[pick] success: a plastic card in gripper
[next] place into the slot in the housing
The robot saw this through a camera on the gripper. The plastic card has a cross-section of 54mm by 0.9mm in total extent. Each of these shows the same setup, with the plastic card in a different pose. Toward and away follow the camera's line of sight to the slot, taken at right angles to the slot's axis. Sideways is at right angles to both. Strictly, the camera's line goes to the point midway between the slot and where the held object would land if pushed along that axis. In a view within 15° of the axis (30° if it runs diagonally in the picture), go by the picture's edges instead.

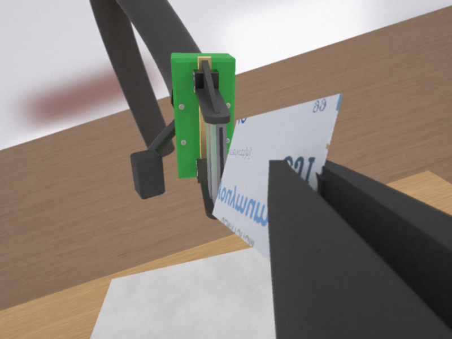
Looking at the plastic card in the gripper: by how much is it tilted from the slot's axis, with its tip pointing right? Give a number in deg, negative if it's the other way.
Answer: -12

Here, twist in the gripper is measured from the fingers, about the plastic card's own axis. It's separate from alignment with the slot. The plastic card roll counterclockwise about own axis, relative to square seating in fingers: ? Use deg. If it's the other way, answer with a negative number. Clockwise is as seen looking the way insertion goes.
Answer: -16

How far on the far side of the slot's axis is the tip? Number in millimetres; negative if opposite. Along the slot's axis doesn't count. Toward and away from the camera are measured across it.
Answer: -6.1
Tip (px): [225, 167]
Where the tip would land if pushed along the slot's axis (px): [221, 161]
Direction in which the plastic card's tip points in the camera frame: [-0.30, -0.07, 0.95]

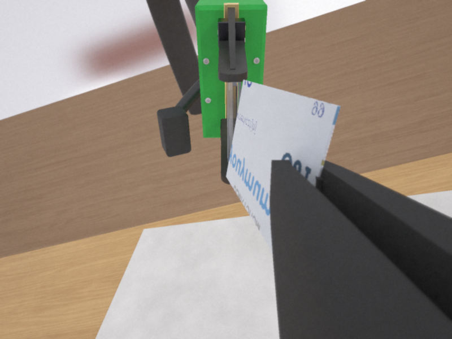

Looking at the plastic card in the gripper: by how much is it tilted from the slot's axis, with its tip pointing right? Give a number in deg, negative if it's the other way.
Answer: -14

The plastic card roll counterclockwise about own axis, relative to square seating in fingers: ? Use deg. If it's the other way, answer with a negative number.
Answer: -10

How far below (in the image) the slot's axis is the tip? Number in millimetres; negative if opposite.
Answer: -4.4
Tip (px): [234, 130]
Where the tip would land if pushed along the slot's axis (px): [234, 129]
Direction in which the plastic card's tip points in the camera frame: [-0.23, -0.35, 0.91]

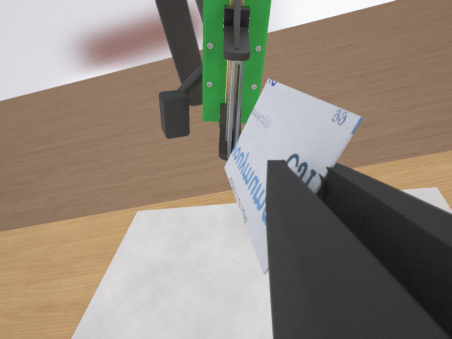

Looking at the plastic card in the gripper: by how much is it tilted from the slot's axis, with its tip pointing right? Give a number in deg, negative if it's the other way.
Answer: -9

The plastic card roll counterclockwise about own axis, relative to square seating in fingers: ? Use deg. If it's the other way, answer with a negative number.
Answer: -26

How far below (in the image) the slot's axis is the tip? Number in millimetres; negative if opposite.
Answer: 2.9
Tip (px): [245, 125]
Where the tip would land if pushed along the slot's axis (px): [244, 117]
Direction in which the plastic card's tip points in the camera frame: [-0.15, -0.39, 0.91]

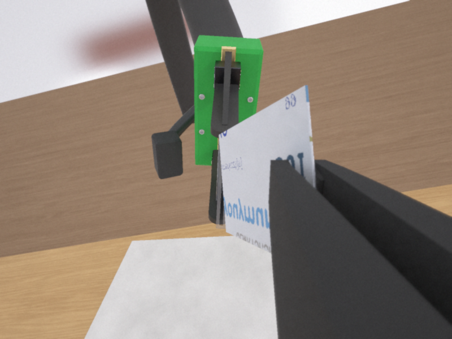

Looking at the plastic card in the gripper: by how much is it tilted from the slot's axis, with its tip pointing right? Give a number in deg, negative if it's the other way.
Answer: -17

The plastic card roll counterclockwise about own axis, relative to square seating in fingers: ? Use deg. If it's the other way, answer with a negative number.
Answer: 4

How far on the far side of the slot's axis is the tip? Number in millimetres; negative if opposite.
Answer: -7.2
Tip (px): [223, 183]
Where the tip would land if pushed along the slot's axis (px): [223, 175]
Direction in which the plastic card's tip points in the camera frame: [-0.31, 0.05, 0.95]

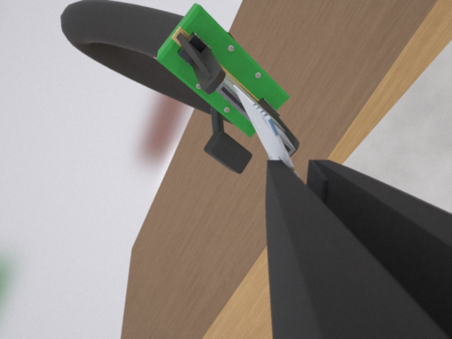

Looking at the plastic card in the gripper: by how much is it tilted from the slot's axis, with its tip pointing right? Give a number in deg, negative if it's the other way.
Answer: -5

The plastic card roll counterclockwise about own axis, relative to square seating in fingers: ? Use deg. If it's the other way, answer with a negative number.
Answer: 27

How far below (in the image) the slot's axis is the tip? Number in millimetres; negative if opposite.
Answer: 2.4
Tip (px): [256, 129]
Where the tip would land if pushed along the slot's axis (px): [254, 125]
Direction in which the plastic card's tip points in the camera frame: [-0.08, -0.36, 0.93]

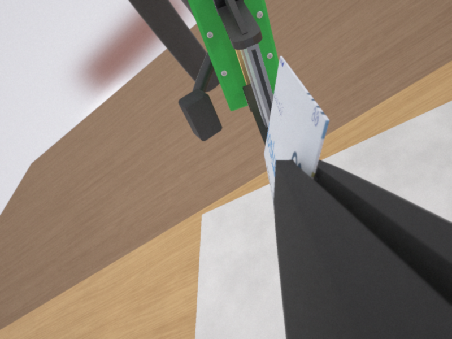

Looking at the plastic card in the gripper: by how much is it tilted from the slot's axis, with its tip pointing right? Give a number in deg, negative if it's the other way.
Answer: 4

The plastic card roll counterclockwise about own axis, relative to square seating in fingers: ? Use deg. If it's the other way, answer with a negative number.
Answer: -5

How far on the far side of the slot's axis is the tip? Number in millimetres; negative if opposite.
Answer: 3.0
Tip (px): [272, 109]
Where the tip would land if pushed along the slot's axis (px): [270, 105]
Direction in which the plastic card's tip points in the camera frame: [0.03, -0.51, 0.86]

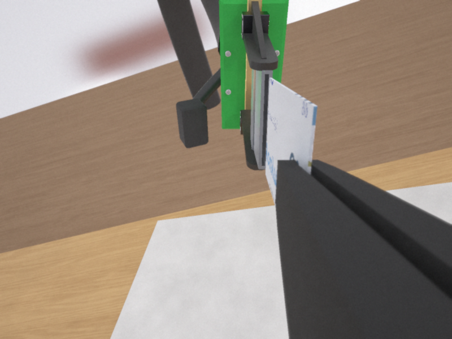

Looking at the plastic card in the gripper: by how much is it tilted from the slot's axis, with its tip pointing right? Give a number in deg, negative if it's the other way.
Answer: 0

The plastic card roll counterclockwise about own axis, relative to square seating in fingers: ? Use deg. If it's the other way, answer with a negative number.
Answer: 0

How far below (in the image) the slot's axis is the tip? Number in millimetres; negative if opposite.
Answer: 0.0
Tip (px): [268, 128]
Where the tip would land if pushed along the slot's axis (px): [265, 122]
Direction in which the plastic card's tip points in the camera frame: [0.01, -0.37, 0.93]

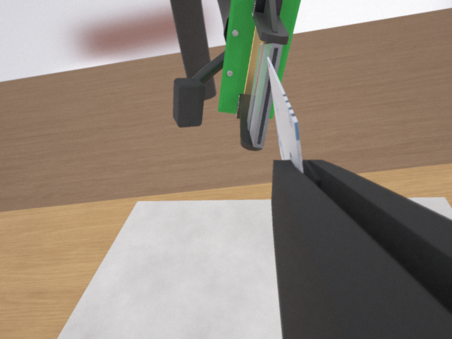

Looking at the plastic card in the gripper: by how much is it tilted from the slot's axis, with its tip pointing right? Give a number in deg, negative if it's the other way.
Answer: 2

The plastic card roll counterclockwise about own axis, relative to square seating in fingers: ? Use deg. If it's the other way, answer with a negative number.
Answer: 12

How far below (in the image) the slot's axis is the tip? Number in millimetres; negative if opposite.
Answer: 3.1
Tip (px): [275, 108]
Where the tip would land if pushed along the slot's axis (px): [271, 104]
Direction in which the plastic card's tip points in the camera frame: [0.04, -0.51, 0.86]
